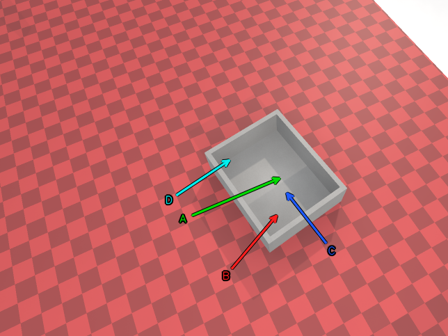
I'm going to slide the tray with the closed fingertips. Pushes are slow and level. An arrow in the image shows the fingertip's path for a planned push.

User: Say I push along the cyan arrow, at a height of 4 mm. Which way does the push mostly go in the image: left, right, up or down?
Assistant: right

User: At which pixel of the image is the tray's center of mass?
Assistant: (273, 179)

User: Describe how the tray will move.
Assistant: It slides, and turns clockwise by about 15° (seen from above).
